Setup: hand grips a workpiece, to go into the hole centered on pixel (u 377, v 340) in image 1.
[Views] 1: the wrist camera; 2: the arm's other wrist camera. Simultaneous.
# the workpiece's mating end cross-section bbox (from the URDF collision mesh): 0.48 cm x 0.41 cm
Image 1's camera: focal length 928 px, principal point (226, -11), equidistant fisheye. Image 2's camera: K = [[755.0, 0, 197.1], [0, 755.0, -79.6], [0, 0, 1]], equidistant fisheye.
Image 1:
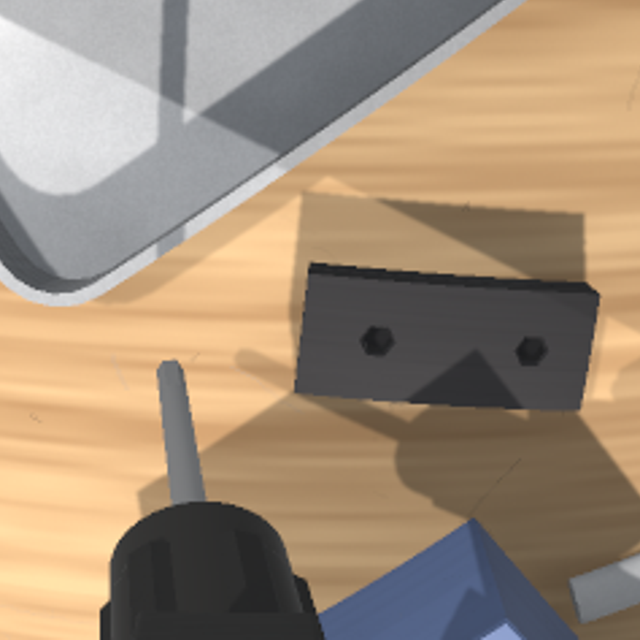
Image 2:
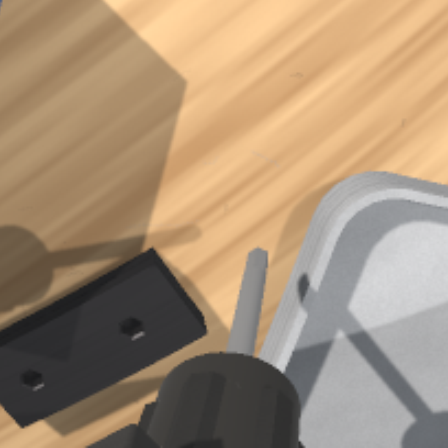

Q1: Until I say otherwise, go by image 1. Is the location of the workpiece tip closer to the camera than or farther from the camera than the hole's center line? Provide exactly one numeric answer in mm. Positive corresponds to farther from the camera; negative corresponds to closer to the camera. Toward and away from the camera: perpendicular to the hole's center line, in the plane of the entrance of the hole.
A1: 7.1

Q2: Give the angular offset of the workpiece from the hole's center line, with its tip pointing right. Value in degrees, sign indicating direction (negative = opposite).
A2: -13

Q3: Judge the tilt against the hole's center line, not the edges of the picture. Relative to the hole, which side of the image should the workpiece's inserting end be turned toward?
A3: Right

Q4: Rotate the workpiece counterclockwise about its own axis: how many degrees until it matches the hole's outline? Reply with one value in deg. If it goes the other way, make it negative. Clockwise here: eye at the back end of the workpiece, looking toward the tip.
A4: -5

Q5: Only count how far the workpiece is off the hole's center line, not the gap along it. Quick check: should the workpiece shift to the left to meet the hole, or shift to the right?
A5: It should shift to the right.

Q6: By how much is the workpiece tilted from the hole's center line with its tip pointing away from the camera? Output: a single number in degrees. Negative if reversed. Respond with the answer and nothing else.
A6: -6

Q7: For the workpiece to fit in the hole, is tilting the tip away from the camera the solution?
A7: Yes
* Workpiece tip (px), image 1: (170, 369)
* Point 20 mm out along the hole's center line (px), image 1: (384, 376)
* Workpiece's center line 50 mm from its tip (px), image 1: (194, 540)
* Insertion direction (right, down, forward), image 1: [0.10, 0.08, 0.99]
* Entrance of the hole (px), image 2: (131, 328)
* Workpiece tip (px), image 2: (258, 256)
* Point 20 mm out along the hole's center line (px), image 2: (134, 372)
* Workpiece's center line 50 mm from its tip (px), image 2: (233, 385)
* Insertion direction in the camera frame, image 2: [-0.10, 0.02, 0.99]
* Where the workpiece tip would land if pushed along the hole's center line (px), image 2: (248, 235)
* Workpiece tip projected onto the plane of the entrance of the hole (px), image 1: (180, 349)
